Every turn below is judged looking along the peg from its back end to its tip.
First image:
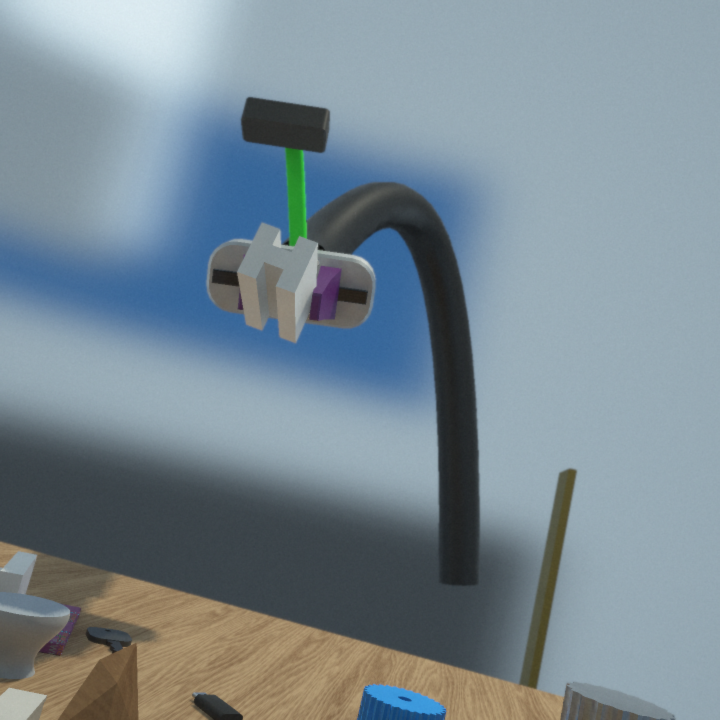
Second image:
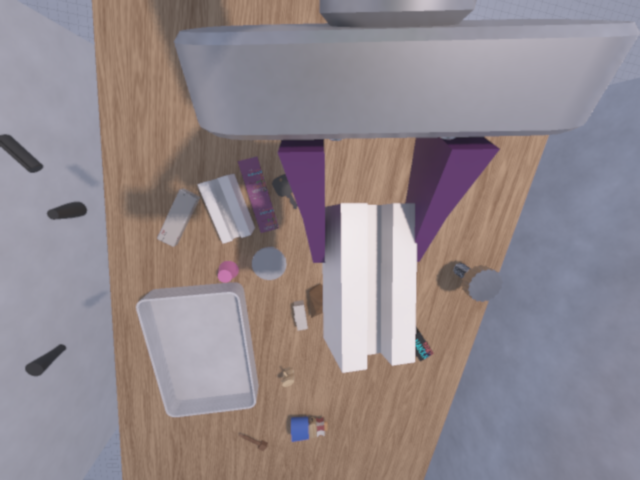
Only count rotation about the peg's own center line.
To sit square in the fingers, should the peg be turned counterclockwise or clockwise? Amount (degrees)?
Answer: Clockwise, 13°

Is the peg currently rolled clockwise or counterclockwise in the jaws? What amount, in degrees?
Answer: Counterclockwise, 13°
